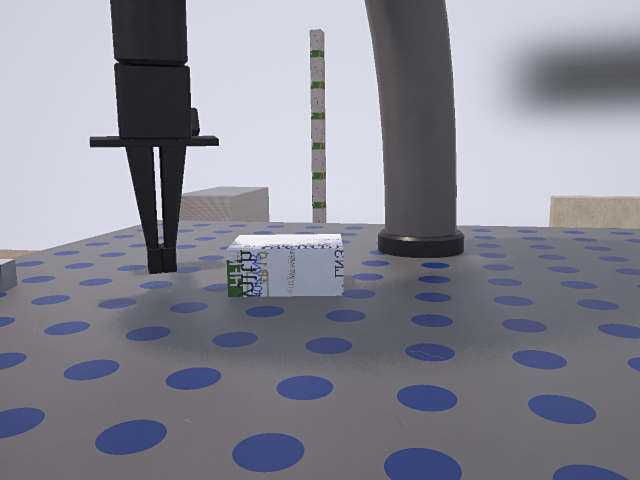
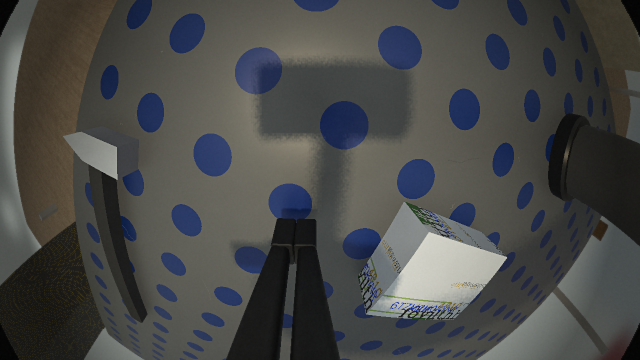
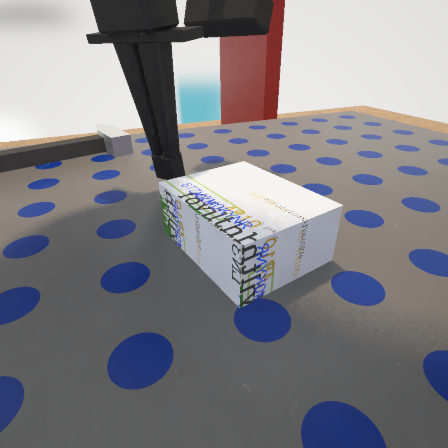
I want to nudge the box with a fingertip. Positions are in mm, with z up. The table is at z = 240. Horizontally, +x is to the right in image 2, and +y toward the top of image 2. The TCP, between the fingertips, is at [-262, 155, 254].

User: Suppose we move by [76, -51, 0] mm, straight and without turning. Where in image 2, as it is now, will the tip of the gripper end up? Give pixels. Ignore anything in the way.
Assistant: [407, 282]

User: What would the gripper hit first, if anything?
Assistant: The box
